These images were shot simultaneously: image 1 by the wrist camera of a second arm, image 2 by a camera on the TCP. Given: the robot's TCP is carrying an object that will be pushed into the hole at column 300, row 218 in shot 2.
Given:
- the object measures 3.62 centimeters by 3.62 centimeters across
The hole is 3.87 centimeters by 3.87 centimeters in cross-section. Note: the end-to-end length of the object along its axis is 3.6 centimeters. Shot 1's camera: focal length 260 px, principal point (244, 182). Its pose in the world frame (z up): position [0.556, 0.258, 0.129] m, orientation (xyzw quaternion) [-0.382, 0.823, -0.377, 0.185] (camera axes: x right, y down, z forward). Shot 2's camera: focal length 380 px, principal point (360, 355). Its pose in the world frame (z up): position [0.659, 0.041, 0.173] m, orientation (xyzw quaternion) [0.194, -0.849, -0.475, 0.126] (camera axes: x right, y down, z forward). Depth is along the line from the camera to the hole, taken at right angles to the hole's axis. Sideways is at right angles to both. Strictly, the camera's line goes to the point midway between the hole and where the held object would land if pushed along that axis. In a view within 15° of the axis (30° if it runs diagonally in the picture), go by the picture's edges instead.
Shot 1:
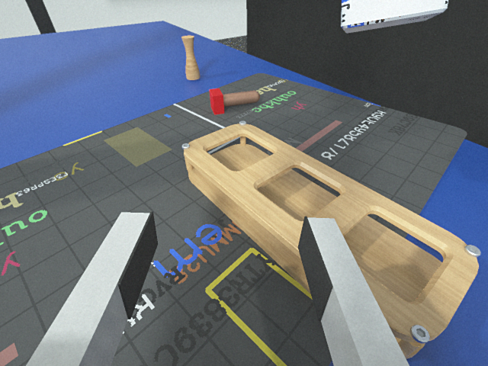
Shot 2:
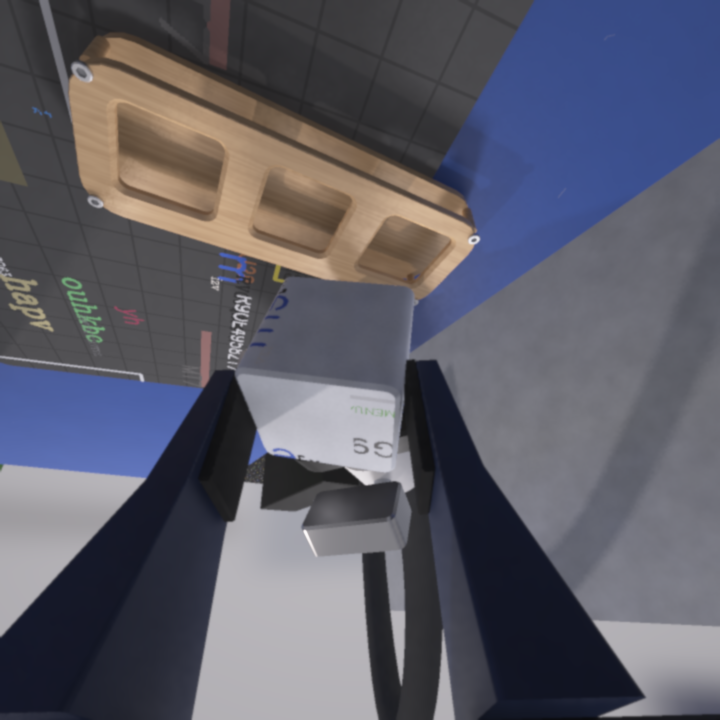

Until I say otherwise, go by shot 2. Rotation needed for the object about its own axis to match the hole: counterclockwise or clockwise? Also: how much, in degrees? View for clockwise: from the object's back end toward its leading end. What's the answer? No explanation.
clockwise, 29°

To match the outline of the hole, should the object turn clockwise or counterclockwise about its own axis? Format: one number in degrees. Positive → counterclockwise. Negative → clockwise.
-29

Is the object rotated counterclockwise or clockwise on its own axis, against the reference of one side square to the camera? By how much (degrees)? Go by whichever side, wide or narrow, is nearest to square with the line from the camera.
counterclockwise, 15°

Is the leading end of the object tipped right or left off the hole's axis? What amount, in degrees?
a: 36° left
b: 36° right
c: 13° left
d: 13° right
d

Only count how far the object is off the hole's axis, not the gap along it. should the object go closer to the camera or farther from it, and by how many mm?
farther from the camera, 28 mm

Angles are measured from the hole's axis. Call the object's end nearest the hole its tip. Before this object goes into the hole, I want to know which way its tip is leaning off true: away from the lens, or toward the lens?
Away from the lens

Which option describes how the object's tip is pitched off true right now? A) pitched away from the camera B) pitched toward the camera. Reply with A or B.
A
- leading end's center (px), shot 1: (386, 24)
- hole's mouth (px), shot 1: (298, 187)
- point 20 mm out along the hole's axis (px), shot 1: (303, 159)
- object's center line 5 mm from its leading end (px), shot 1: (388, 11)
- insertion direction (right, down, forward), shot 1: [0.02, 0.76, 0.65]
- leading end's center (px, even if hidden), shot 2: (350, 329)
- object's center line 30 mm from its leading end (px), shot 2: (326, 409)
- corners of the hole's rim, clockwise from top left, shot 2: (271, 166), (356, 201), (323, 258), (250, 233)
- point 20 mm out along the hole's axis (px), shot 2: (298, 248)
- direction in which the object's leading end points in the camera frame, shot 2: [0.18, -0.71, 0.68]
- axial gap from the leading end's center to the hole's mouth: 82 mm
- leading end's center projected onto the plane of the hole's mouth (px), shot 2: (347, 166)
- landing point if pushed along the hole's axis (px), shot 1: (343, 171)
